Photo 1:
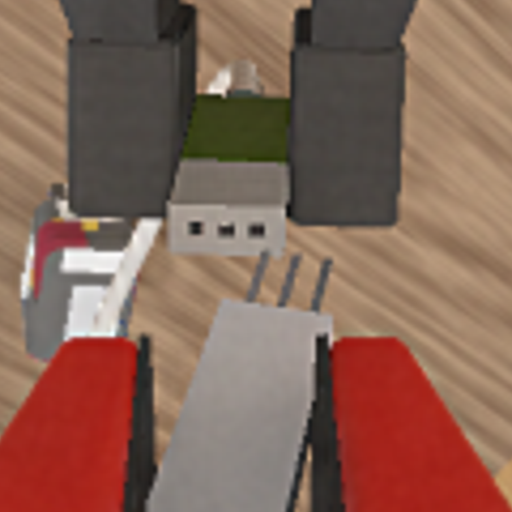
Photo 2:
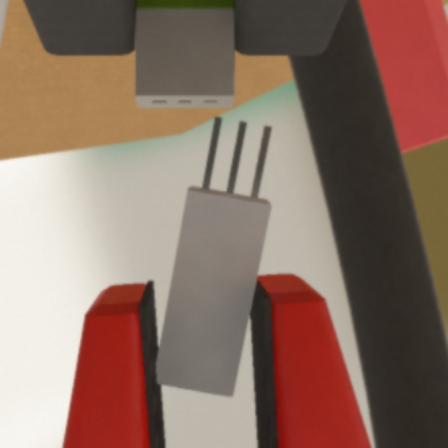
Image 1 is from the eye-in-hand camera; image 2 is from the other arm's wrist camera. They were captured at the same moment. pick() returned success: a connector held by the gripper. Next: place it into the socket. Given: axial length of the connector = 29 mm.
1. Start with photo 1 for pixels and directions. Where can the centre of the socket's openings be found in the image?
(226, 230)
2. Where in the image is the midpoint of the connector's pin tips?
(297, 257)
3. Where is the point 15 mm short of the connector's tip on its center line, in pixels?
(255, 396)
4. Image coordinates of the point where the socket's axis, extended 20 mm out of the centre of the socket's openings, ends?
(205, 376)
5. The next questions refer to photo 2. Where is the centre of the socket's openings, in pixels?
(184, 102)
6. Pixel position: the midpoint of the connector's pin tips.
(243, 121)
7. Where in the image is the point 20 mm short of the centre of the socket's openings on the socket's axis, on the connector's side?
(184, 303)
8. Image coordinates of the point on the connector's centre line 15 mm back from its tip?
(215, 264)
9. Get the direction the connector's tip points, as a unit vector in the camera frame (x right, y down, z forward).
[0.18, -0.97, -0.17]
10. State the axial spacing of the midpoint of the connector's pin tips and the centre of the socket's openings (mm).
2
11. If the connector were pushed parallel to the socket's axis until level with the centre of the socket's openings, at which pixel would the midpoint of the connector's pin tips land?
(243, 105)
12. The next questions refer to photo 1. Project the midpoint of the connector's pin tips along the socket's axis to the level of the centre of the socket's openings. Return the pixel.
(297, 247)
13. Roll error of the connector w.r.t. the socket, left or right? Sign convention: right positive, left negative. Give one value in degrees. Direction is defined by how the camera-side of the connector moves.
-1
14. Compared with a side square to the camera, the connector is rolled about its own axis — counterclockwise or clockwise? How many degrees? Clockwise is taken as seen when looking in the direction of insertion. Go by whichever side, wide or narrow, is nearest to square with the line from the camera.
13° counterclockwise
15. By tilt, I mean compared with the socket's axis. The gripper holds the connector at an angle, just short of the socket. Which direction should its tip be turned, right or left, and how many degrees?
Left, 10 degrees
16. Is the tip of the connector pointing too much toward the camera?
Yes
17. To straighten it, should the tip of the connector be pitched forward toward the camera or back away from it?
The tip should be pitched back away from the camera.
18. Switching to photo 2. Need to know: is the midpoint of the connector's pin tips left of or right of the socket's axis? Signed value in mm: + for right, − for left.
+6
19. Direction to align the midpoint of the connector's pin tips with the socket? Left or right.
left
